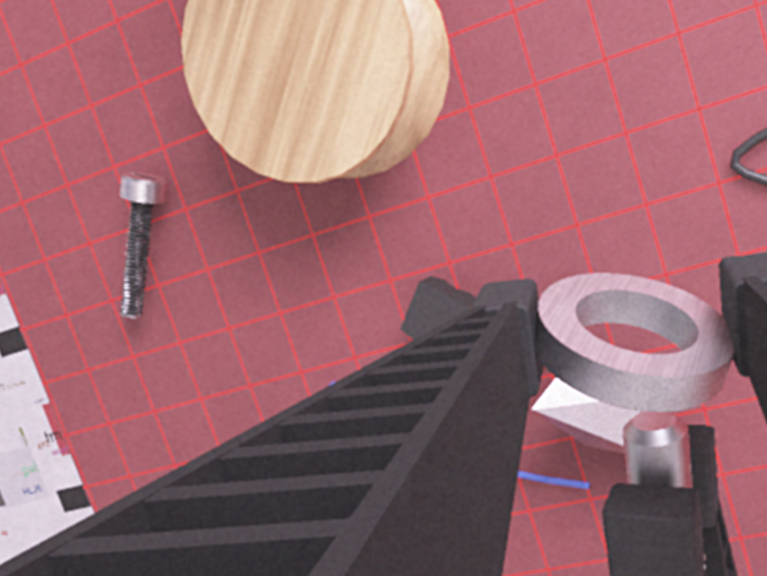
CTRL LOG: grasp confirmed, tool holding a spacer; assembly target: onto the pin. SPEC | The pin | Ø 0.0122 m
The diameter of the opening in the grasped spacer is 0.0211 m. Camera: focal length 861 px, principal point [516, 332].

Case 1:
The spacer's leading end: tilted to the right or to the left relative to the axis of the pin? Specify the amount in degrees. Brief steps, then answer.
Leading end at [628, 354]
10 mm back along its center line: [640, 304]
If it were straight, that would be at [622, 300]
The difference has a component of 17.6 px to the right
At about 6.03 px/mm, that's 17.6 / 6.03 = 2.9 mm
Its back end leans asin(2.9 / 10) = 17° that way, so its leading end points to the left
Answer: Left, 17 degrees

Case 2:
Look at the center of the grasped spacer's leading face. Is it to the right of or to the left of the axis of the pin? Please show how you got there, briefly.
Leading end at [628, 354], pin at [653, 419]
Gap along the axis ≈ 16.7 mm
Pushed straight on, it lands at [637, 437]
Its miss has a component of 18.4 px to the left
Scale that way ≈ 5.52 px/mm
Offset = 18.4 / 5.52 = 3.3 mm
Answer: Left

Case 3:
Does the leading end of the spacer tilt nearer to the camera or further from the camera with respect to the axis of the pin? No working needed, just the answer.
Further

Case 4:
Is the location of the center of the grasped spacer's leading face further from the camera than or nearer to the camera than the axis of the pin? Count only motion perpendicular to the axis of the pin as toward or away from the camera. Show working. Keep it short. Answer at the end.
Leading end at [628, 354], pin at [653, 419]
Gap along the axis ≈ 16.7 mm
Pushed straight on, it lands at [637, 437]
Its miss has a component of 16.2 px nearer to the camera
Scale that way ≈ 2.77 px/mm
Offset = 16.2 / 2.77 = 5.8 mm
Answer: Nearer
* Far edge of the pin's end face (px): [652, 409]
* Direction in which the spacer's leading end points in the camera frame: [-0.14, 0.85, 0.51]
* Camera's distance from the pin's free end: 16.3 cm
